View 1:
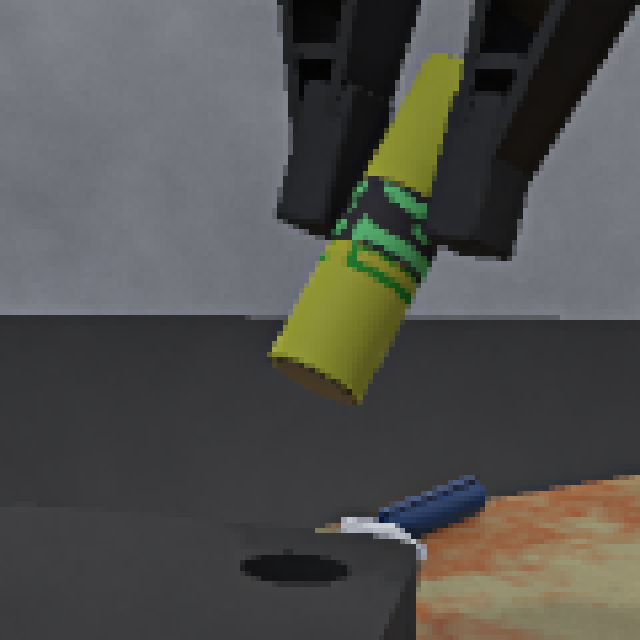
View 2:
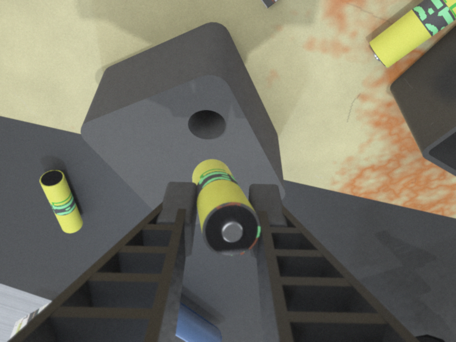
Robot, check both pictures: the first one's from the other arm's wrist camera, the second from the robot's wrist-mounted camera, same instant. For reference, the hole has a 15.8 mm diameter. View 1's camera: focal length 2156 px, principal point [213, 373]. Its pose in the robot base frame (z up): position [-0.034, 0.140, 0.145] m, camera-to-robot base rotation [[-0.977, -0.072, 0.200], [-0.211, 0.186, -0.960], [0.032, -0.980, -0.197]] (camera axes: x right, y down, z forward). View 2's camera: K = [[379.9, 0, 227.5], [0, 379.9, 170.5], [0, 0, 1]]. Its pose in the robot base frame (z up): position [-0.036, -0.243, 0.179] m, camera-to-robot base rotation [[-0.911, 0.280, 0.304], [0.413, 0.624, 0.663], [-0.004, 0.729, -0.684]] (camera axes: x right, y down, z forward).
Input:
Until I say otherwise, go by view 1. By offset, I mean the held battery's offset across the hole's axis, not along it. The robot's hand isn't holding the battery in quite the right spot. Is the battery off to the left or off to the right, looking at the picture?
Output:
It's off to the right.

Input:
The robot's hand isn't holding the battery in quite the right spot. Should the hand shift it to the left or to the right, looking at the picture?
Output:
It should shift it to the left.

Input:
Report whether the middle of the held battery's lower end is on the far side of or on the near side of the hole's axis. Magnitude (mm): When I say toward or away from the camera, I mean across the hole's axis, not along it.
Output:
near side, 2.9 mm

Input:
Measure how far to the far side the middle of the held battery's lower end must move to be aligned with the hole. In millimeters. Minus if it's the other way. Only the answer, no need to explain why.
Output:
2.9

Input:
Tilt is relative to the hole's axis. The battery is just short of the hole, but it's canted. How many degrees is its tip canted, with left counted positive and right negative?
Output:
+25°

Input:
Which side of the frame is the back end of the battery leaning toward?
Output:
Right

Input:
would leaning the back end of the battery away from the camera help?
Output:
no

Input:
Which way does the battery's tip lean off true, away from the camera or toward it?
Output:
Toward
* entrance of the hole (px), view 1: [295, 568]
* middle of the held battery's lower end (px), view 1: [313, 381]
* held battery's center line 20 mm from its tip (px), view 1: [377, 258]
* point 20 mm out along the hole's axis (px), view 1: [300, 432]
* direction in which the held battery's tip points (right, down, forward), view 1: [-0.46, 0.87, -0.18]
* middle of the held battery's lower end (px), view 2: [211, 178]
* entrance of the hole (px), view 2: [207, 125]
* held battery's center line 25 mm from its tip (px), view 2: [219, 198]
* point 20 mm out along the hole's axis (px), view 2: [204, 159]
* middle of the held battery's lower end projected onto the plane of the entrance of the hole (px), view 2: [213, 128]
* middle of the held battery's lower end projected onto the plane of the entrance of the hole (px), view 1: [305, 574]

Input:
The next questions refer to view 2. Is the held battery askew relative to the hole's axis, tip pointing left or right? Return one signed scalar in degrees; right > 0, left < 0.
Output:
-6

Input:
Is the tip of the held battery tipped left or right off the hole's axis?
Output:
left
